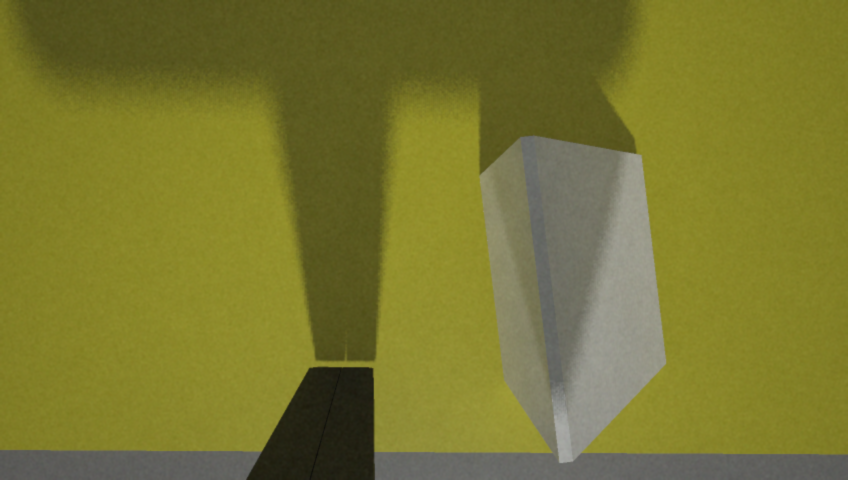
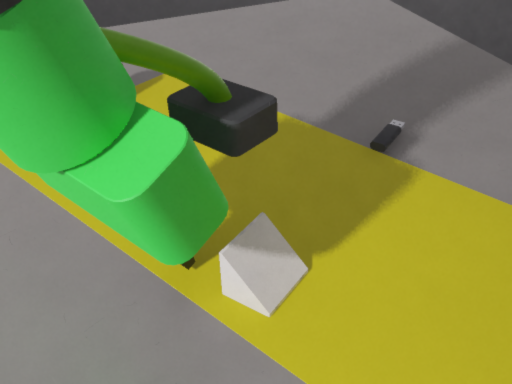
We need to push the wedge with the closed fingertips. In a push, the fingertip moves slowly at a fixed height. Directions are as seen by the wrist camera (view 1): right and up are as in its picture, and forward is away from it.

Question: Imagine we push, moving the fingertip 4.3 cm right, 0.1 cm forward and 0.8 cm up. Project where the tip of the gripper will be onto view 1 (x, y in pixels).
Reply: [538, 338]

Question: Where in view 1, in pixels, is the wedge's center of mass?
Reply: [568, 275]

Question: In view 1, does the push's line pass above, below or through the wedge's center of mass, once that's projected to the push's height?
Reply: Below it

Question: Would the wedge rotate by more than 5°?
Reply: Yes

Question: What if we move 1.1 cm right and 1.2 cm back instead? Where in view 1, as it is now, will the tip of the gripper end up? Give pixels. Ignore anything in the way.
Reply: [389, 398]
